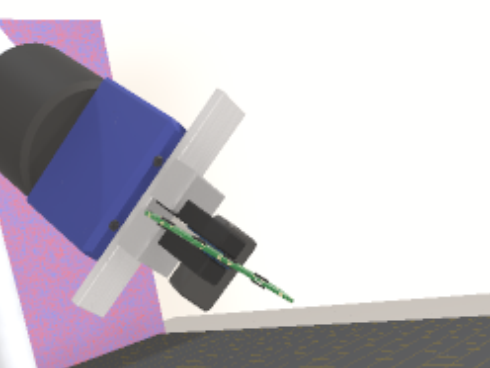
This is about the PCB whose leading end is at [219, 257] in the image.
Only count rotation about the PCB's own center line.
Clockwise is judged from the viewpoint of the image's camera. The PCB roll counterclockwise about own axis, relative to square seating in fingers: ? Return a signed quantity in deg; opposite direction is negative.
5
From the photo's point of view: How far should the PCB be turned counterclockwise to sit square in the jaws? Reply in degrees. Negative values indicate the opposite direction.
-5
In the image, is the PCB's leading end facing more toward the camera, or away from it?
Toward
